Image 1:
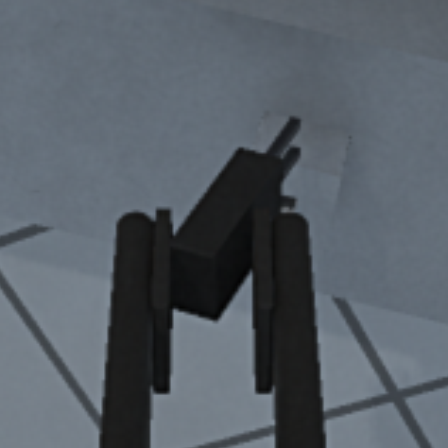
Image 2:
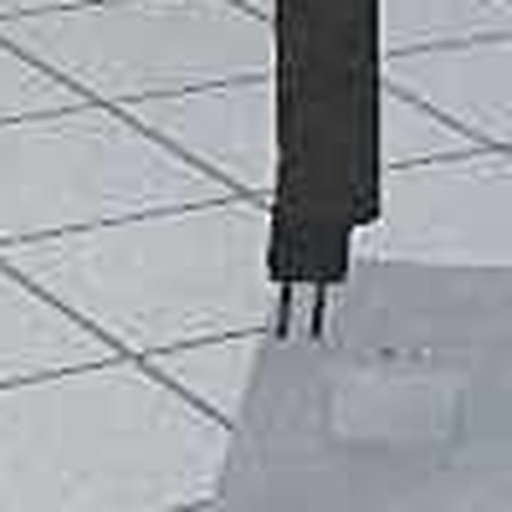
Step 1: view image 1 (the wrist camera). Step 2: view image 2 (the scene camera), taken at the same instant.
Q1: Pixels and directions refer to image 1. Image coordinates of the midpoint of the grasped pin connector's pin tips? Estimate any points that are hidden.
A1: [296, 136]
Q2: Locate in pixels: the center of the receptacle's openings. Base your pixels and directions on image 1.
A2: [284, 217]
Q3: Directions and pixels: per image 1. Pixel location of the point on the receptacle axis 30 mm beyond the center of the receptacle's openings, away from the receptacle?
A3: [233, 409]
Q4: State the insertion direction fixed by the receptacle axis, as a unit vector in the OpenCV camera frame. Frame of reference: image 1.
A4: [0.18, -0.59, 0.79]
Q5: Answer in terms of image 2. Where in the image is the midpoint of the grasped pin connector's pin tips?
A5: [297, 335]
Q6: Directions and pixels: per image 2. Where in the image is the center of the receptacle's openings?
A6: [401, 351]
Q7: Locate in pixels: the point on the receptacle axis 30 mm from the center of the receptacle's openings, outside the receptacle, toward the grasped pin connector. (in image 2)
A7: [411, 87]
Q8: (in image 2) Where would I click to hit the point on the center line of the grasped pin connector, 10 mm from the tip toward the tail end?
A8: [307, 260]
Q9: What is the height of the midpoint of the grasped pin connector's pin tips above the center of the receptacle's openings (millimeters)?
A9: 1
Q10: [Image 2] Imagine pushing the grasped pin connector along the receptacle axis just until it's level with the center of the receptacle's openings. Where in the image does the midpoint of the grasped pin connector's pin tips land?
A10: [297, 348]
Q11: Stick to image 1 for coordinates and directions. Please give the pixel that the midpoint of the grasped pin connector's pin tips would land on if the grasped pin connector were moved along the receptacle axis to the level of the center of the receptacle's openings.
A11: [298, 128]
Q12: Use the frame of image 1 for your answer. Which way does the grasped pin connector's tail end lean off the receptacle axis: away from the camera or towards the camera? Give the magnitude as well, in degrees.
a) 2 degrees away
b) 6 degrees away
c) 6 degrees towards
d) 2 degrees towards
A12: b
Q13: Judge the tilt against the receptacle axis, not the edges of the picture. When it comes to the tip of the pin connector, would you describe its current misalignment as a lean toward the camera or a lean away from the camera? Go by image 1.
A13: Toward
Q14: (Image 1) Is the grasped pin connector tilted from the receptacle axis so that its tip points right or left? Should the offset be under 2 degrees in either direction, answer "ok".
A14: Right
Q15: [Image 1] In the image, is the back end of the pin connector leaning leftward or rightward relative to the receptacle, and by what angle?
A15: Leftward, 13°
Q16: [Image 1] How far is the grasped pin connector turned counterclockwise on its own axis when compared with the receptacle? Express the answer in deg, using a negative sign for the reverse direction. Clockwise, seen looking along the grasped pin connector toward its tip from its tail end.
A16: 9
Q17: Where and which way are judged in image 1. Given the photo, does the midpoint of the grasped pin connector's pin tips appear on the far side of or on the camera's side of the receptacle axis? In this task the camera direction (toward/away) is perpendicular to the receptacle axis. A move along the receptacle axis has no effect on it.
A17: Camera's side
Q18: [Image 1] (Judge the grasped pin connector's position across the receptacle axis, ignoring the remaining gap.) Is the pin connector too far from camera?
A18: No
